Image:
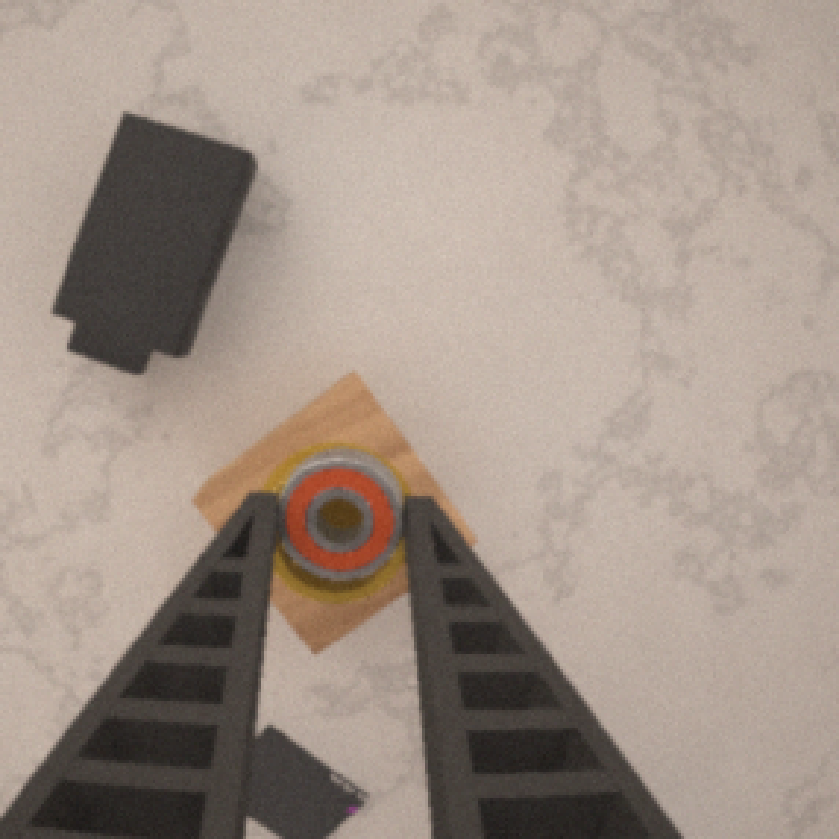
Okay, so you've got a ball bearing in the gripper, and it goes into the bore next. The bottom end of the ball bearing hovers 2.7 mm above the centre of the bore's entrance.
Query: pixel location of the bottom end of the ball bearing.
(343, 507)
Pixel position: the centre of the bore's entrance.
(336, 534)
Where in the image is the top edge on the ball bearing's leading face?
(342, 447)
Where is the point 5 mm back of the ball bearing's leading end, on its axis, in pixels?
(340, 516)
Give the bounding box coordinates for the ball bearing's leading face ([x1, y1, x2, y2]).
[282, 447, 404, 563]
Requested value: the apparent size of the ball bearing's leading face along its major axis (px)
122 px
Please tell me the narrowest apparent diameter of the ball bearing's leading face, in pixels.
115 px
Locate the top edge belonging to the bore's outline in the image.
(336, 473)
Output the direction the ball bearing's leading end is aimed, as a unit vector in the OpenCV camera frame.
[0.10, -0.25, 0.96]
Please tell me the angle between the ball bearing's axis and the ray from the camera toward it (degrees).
18°
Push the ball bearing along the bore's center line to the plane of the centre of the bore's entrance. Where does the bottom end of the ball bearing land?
(342, 503)
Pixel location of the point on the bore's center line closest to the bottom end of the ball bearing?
(336, 537)
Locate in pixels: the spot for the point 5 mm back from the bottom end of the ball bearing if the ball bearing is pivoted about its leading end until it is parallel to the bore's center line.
(343, 513)
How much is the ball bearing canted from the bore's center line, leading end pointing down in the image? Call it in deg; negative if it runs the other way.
-6
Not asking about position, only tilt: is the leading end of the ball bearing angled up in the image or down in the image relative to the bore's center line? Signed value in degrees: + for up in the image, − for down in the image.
6
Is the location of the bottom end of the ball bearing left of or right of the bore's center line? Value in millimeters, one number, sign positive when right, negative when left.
1.2
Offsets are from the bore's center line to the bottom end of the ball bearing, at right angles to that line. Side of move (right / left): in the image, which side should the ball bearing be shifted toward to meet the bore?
Left
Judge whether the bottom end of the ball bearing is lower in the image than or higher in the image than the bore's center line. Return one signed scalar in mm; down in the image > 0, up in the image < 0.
-5.6
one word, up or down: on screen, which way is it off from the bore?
up
